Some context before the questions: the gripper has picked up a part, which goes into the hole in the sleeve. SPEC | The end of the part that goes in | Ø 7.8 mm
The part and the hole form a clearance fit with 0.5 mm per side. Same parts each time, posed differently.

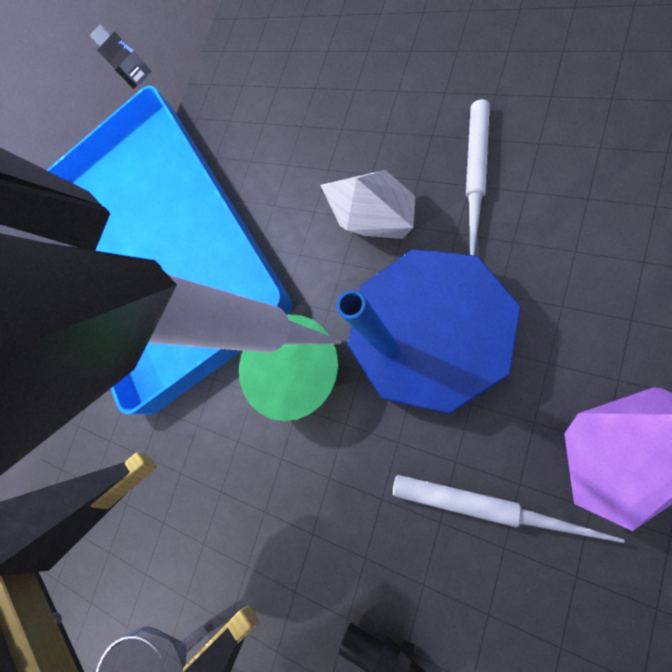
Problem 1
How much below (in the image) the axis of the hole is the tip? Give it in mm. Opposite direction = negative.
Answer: 15
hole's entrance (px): (350, 304)
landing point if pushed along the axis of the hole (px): (342, 343)
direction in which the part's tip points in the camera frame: [0.38, 0.08, 0.92]

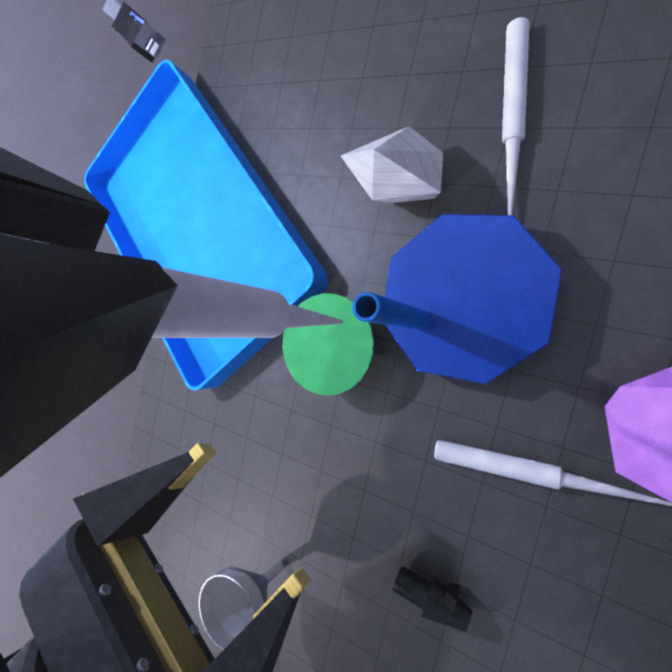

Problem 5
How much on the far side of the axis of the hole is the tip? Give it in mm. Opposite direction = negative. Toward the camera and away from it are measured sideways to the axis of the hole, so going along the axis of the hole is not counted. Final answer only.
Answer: 4
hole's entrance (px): (365, 306)
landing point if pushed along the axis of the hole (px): (353, 323)
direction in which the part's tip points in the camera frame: [0.39, 0.01, 0.92]

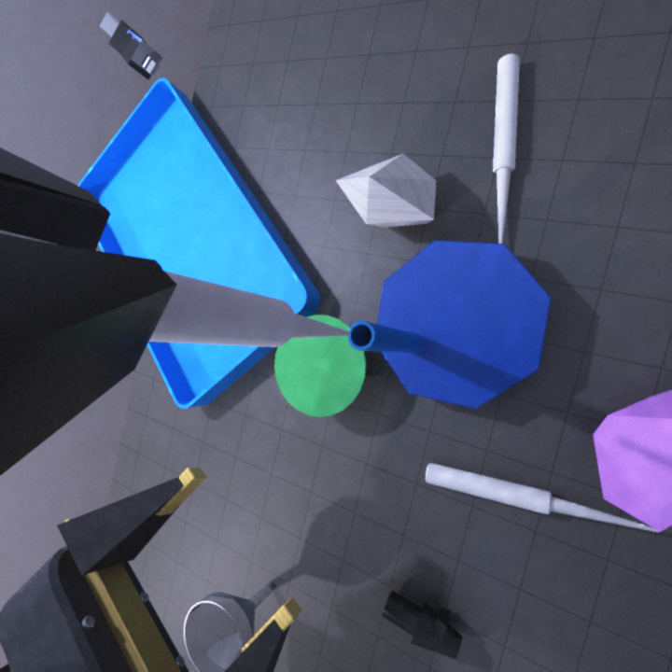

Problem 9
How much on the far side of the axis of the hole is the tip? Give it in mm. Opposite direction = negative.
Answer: 0
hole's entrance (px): (361, 335)
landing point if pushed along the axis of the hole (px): (361, 335)
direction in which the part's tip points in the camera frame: [0.42, 0.05, 0.91]

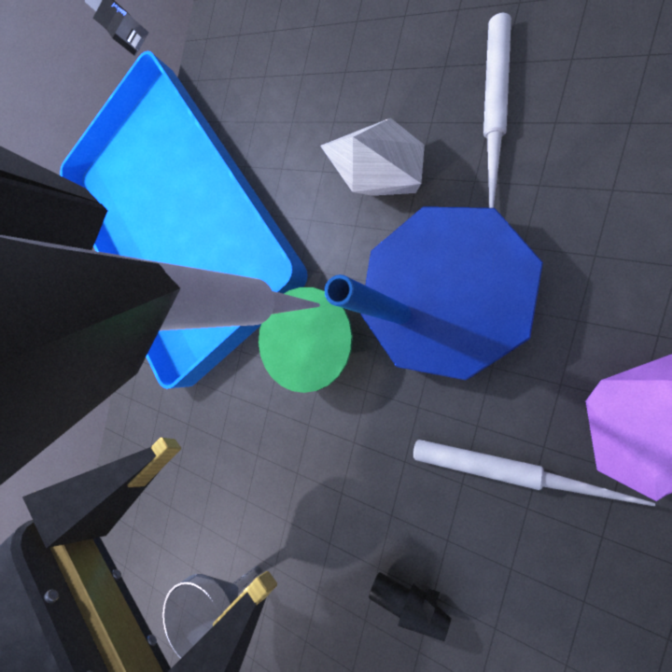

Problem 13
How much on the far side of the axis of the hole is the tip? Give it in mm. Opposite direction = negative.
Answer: 6
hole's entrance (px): (338, 290)
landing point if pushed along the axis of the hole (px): (319, 305)
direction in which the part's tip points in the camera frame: [0.30, -0.06, 0.95]

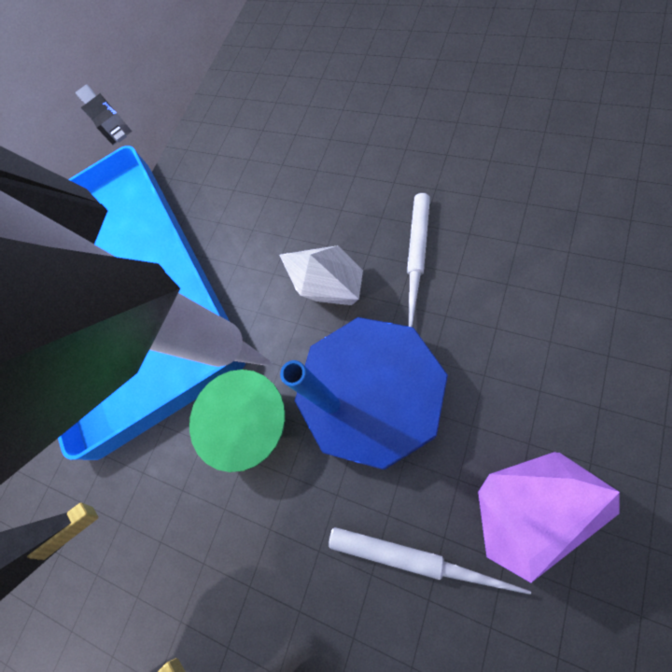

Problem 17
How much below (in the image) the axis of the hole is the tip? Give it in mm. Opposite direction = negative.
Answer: 2
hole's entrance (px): (292, 372)
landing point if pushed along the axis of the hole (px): (290, 378)
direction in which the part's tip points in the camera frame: [0.11, 0.18, 0.98]
